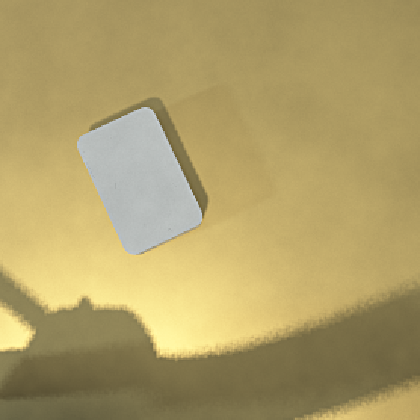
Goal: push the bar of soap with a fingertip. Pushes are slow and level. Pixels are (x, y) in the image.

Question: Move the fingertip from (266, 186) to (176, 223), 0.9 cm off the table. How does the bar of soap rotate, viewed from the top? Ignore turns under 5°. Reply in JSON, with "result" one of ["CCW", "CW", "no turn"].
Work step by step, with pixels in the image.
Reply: In the image, it goes mostly left.
The center of mass is at (140, 182).
The push's line passes below the center of mass.
Pushing left, below the center of mass, turns it clockwise.
Answer: {"result": "CW"}
